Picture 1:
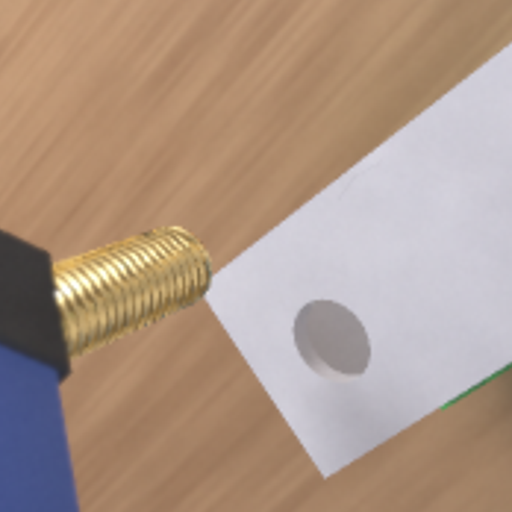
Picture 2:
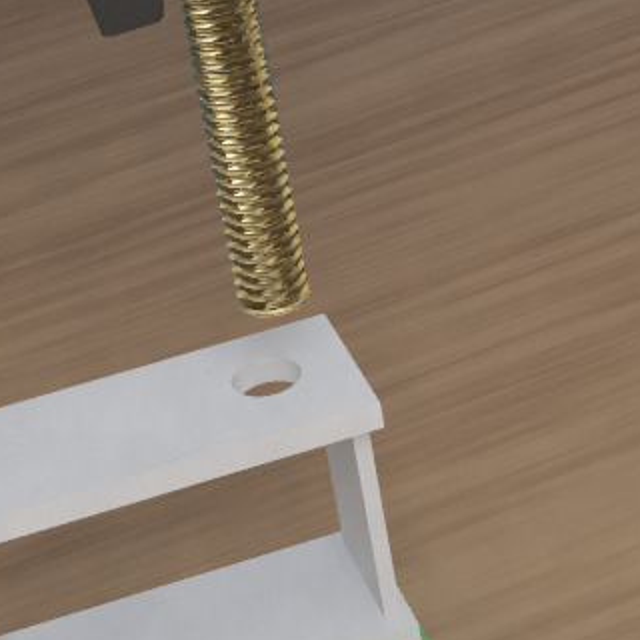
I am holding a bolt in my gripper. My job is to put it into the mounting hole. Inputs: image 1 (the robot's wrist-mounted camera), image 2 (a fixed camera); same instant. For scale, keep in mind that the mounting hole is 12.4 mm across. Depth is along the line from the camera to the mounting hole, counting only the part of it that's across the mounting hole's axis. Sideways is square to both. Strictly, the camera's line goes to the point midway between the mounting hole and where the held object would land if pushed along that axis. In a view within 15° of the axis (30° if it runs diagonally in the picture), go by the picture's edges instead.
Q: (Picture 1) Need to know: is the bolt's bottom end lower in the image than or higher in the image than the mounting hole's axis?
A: higher

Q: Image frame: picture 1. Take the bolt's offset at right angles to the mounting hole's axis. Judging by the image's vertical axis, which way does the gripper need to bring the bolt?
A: Down

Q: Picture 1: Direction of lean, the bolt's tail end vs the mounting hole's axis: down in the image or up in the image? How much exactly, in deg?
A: down, 2 deg

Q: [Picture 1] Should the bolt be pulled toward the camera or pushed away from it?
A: pulled

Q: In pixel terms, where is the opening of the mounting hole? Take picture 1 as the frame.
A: (331, 340)

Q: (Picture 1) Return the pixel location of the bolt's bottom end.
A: (178, 264)

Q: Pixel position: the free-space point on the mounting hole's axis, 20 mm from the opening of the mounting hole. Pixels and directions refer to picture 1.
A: (273, 368)

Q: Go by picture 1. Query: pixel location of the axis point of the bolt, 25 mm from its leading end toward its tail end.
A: (87, 300)

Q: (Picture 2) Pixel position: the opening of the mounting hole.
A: (266, 376)

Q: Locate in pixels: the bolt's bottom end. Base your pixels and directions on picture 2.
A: (274, 300)

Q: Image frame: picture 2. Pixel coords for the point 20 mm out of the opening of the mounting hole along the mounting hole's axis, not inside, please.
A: (246, 278)

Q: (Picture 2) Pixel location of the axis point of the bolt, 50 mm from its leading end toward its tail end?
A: (221, 14)

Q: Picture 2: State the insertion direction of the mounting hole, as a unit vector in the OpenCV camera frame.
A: [0.17, 0.87, 0.47]

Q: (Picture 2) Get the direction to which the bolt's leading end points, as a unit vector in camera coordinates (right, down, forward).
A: [0.17, 0.89, 0.43]

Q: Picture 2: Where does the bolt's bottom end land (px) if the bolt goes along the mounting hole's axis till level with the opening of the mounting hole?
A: (299, 427)

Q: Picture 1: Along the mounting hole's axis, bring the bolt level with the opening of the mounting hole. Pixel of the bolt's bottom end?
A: (255, 241)

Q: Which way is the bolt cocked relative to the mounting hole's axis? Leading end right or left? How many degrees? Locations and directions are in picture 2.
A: left, 1 deg
